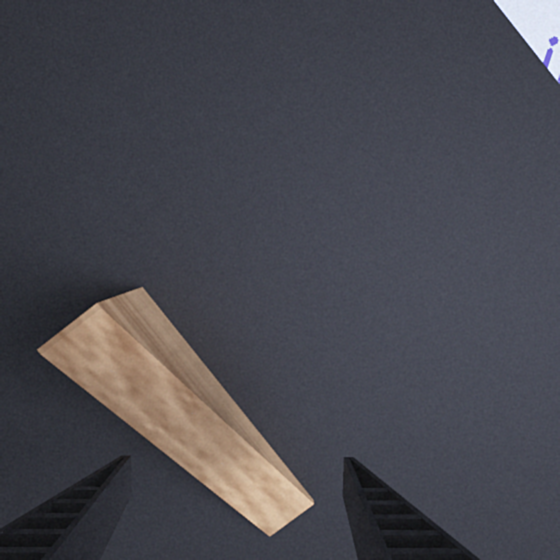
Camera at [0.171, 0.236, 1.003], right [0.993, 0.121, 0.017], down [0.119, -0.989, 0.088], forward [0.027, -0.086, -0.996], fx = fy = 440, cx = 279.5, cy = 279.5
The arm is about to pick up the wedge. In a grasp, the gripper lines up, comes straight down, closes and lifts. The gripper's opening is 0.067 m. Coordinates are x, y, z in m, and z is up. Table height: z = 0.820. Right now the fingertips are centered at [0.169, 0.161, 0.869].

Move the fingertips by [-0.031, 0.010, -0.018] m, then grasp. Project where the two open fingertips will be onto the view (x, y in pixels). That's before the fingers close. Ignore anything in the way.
[63, 412] and [253, 413]

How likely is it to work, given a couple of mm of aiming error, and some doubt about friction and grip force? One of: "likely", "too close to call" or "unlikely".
unlikely
